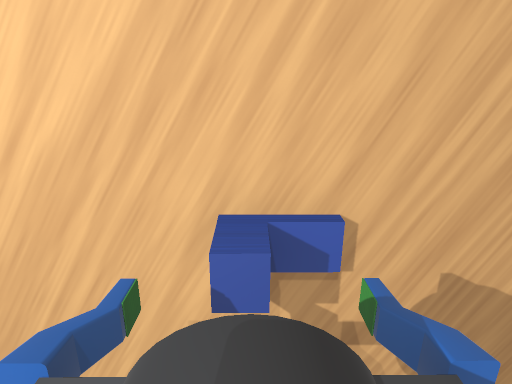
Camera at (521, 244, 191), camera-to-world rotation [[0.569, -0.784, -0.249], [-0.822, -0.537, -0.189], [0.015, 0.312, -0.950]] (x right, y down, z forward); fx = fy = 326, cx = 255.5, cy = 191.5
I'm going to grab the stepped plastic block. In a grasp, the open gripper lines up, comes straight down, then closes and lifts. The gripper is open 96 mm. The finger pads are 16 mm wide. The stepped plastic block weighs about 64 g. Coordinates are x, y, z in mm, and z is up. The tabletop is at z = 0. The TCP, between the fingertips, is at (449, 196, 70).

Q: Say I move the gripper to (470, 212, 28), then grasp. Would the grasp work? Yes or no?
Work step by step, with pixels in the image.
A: Open fingertips: (156, 203) and (336, 203)
Their height above the table: 28 mm
Way in: clear.
Between the pads: nothing. They close 10 mm to the side of it.
Answer: No
